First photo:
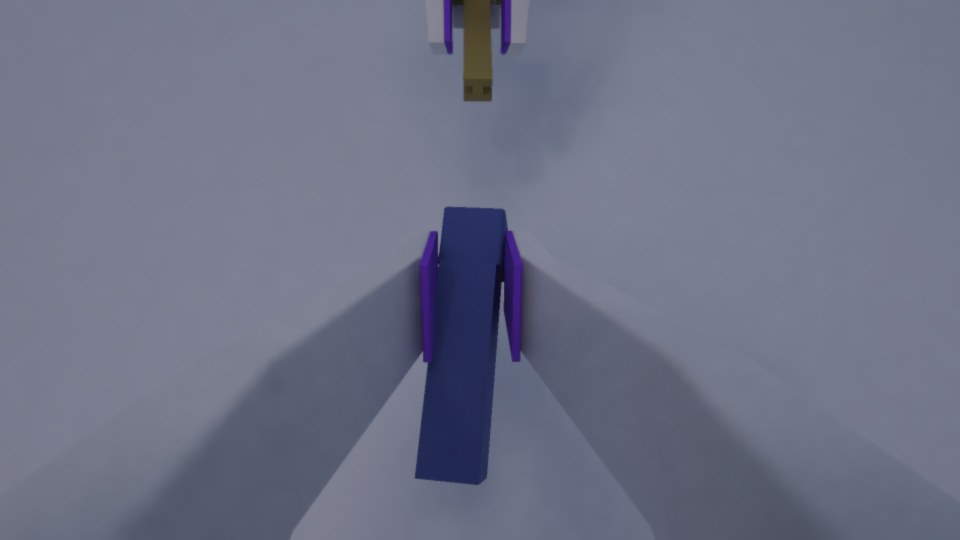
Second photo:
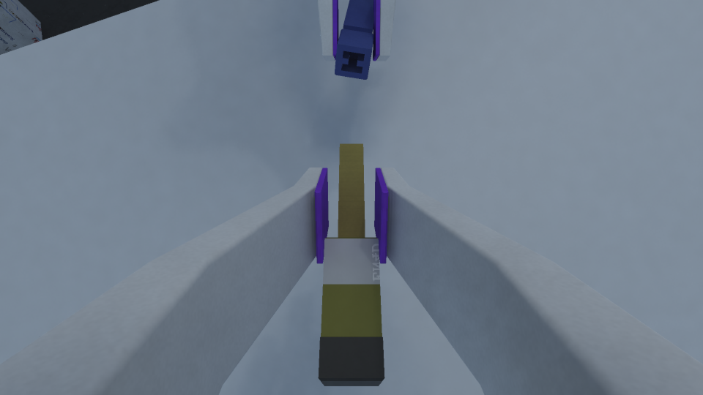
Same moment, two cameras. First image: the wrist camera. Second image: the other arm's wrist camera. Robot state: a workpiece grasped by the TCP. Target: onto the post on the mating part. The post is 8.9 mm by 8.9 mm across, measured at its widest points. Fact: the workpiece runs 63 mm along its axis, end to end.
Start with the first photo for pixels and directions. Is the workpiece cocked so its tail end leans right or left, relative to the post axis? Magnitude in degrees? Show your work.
Leading end at (477, 219)
50 mm back along its center line: (459, 416)
If it were straight, that would be at (479, 411)
The difference has a component of 21.7 px left
At about 4.45 px/mm, that's 21.7 / 4.45 = 4.9 mm
Its tail end leans asin(4.9 / 50) = 6° that way, so its leading end points right
Answer: left, 6 degrees
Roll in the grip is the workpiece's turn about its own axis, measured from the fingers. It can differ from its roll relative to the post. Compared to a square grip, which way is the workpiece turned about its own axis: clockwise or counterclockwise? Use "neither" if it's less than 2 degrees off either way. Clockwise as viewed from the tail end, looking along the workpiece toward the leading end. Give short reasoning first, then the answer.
Across its leading end, its midline runs from (448, 218) to (506, 220)
Square in the fingers, that would run from (448, 216) to (506, 221)
So it's rolled about 7° counterclockwise
Answer: counterclockwise
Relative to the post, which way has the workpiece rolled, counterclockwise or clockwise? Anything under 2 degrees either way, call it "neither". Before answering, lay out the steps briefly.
Across its leading end, its midline runs from (448, 218) to (506, 220)
Matched to the post, that would run from (448, 216) to (506, 221)
So it's rolled about 6° counterclockwise
Answer: counterclockwise
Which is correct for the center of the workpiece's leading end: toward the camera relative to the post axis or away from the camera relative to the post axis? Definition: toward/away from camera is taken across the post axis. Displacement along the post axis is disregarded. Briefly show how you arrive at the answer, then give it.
The first photo: leading end at (477, 219), post at (477, 90)
The second photo: leading end at (352, 62), post at (351, 151)
Let g be the gap along the axis, d the offset away from the first photo's camera, and s the offset to the right in the first photo
s ≈ -0.5 mm
In the first photo it looks 31.9 mm out along the axis: 0.67 g + 0.74 d = 31.9
In the second photo it looks 39.4 mm out along the axis: 0.79 g - 0.61 d + 0.01 s = 39.4
Solving: g = 48.9 mm, d = -1.2 mm
Answer: toward
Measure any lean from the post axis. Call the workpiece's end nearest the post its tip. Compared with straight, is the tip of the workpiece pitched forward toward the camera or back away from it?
The tip is pitched forward toward the camera.
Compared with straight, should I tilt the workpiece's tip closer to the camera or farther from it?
Farther from the camera.
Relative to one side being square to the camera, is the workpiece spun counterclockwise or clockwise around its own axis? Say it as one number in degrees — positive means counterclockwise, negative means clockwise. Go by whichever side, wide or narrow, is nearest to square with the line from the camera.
+8
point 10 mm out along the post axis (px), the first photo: (478, 114)
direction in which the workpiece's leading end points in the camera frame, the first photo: [0.09, -0.95, 0.29]
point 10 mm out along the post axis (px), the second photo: (351, 131)
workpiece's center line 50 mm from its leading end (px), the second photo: (361, 16)
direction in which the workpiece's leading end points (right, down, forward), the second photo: [-0.09, 0.74, -0.67]
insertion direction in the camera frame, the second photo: [0.00, 0.86, -0.51]
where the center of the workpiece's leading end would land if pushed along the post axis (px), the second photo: (352, 149)
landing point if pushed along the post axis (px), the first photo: (476, 87)
